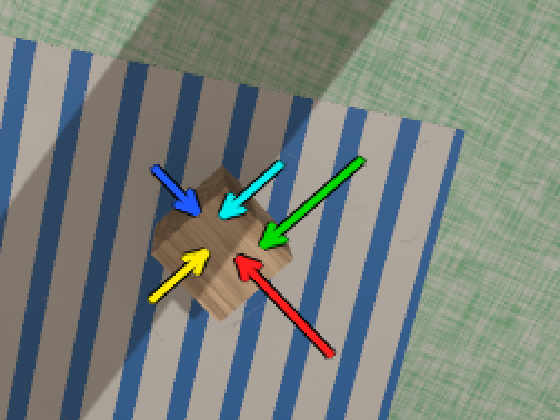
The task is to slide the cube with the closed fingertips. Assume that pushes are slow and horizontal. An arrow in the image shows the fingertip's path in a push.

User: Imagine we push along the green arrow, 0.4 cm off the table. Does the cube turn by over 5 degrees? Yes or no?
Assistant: Yes
